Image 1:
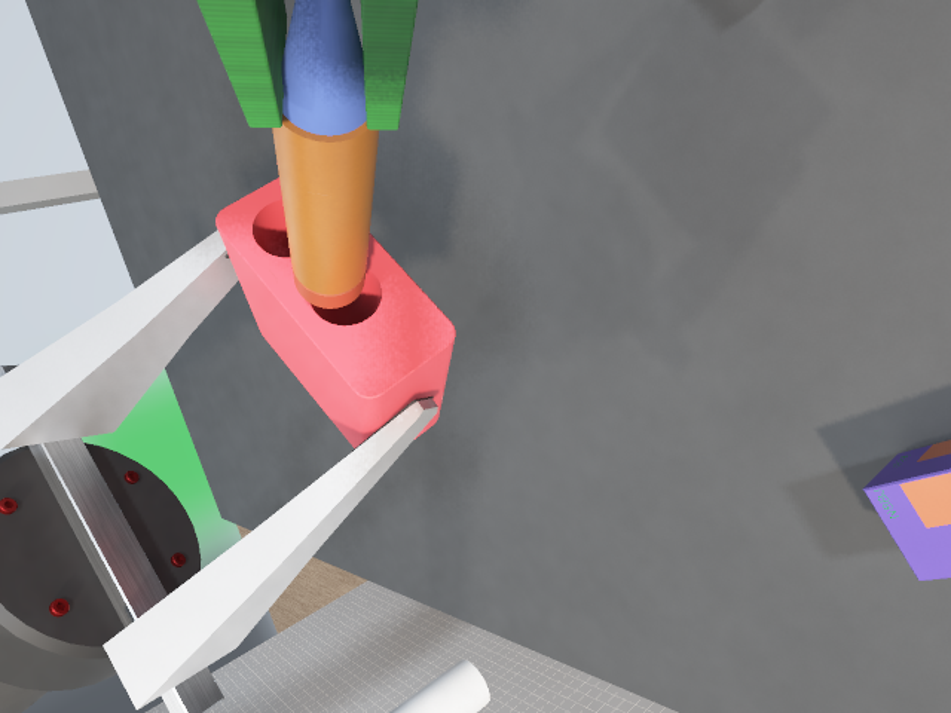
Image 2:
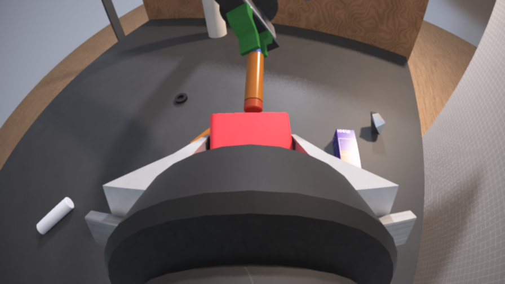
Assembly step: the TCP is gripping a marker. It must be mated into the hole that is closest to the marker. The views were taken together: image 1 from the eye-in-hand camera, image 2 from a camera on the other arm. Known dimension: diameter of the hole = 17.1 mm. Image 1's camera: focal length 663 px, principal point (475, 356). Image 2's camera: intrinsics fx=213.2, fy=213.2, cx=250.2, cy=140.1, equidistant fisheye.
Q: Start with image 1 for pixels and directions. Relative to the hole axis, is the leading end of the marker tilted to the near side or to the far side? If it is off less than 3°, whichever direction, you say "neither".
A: far side

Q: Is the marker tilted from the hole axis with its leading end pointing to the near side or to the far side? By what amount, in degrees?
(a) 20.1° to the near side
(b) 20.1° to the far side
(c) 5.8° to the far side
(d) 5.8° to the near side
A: c

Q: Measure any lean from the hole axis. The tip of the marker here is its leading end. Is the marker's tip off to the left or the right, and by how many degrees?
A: The left, 3.5°

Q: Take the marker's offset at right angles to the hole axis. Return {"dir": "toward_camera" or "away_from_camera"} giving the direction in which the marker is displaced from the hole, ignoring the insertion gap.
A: {"dir": "away_from_camera"}

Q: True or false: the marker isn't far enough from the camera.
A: False
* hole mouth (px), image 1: (345, 293)
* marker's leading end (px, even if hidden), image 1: (329, 278)
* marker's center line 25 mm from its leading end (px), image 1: (328, 222)
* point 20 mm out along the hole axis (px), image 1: (339, 246)
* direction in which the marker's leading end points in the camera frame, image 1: [-0.19, 0.31, 0.93]
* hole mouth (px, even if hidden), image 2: (255, 119)
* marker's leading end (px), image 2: (253, 111)
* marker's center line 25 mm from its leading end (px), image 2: (254, 86)
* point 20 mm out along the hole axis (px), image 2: (253, 98)
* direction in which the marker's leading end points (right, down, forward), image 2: [-0.05, 0.94, -0.34]
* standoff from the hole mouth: 7 mm
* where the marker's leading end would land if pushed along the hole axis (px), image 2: (253, 118)
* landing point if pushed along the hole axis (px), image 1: (332, 292)

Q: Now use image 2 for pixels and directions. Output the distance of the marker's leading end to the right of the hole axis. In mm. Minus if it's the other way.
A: -2

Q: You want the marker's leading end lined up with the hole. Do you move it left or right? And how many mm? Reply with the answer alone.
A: 2 mm right
